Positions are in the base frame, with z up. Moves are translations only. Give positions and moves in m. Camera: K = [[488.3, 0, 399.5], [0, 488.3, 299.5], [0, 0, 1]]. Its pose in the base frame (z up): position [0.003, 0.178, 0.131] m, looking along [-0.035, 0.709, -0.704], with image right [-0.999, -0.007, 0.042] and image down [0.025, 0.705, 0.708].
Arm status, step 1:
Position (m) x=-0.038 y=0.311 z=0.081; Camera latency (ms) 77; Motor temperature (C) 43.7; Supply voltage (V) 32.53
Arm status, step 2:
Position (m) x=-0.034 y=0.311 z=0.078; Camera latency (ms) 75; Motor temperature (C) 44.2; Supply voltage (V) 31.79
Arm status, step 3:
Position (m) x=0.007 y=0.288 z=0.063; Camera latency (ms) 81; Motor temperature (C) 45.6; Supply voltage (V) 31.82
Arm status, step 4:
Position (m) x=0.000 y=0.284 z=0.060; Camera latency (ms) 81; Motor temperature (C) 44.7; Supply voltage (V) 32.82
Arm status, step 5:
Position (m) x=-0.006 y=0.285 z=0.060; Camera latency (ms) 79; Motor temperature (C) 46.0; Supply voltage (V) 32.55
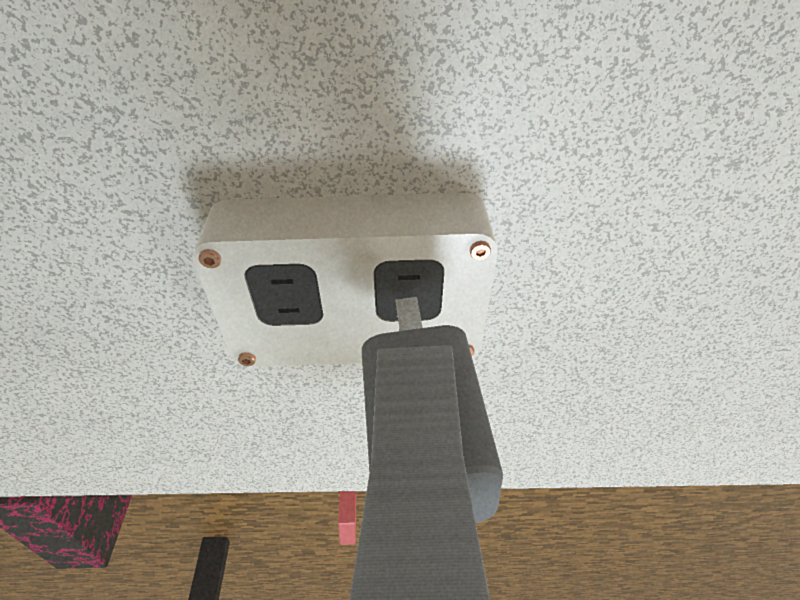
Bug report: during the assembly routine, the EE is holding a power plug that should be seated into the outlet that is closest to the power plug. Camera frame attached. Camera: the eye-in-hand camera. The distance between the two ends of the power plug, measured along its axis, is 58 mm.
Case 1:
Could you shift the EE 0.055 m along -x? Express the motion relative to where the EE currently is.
x=-0.055 y=0.000 z=0.000
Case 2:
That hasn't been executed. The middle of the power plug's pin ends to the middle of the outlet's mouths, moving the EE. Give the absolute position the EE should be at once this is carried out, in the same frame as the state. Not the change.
x=-0.007 y=0.285 z=0.050
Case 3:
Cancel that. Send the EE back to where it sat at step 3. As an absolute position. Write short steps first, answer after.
Now at x=-0.006 y=0.285 z=0.060
Move by x=0.013 y=0.003 z=0.003
x: -0.006 + 0.013 = 0.007
y: 0.285 + 0.003 = 0.288
z: 0.060 + 0.003 = 0.063
Answer: x=0.007 y=0.288 z=0.063
